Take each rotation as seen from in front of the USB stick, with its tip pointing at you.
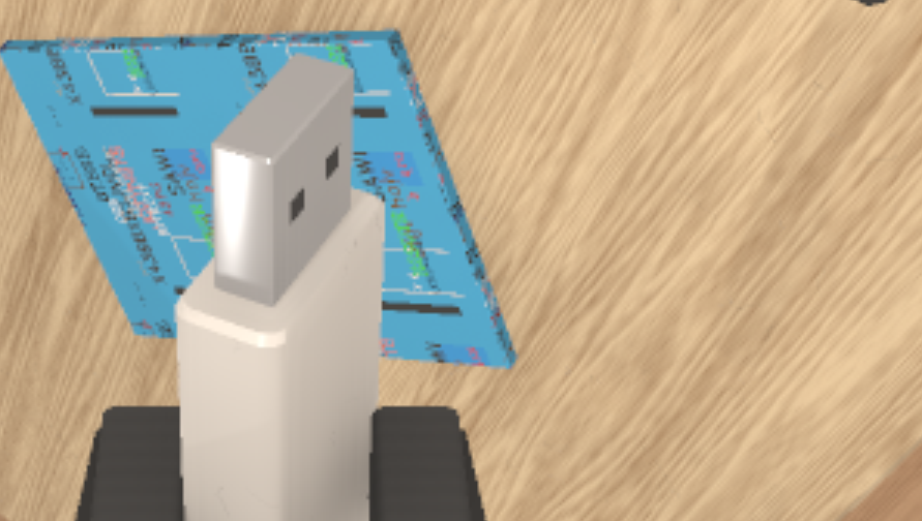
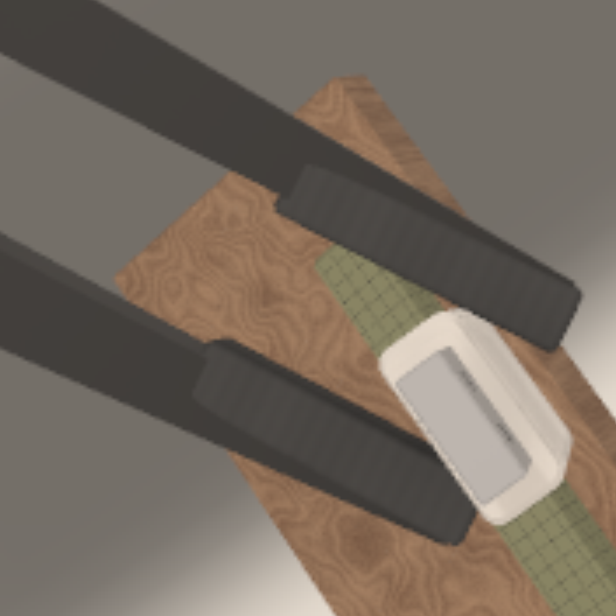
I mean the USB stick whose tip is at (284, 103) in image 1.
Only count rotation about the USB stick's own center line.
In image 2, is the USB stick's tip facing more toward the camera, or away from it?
Toward

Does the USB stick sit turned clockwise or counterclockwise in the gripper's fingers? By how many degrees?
Clockwise, 27.2°

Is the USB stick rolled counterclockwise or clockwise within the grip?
Clockwise
